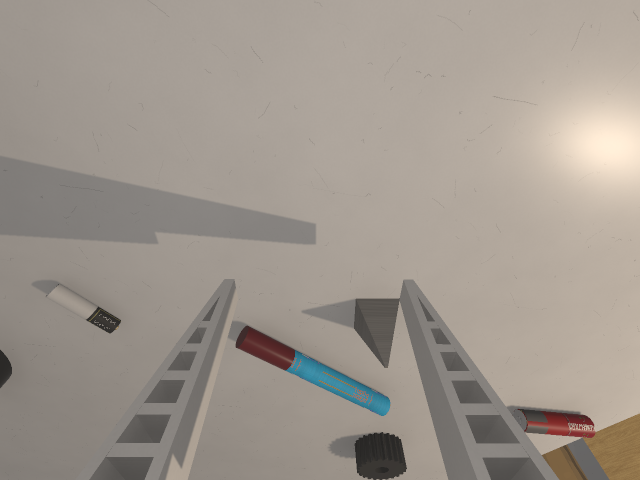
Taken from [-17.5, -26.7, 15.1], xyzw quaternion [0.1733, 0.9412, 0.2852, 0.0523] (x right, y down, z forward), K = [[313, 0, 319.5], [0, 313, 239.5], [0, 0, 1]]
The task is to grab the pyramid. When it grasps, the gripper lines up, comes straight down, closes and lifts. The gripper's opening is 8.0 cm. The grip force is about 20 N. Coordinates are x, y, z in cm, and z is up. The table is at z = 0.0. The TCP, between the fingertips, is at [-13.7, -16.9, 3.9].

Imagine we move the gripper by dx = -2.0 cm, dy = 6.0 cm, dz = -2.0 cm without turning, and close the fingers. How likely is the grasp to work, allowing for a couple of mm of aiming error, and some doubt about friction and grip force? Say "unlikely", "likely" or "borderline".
likely
